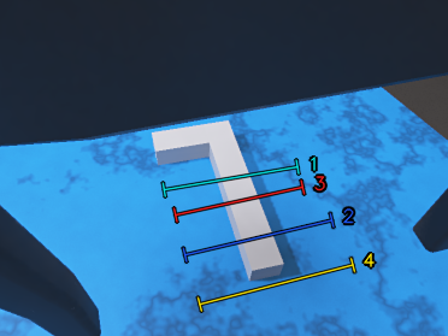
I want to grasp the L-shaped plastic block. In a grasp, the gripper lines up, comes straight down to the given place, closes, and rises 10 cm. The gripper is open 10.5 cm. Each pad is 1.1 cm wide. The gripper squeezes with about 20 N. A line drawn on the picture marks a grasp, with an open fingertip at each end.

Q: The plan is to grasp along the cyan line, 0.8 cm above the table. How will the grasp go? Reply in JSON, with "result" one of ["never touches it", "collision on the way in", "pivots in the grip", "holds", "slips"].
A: {"result": "holds"}
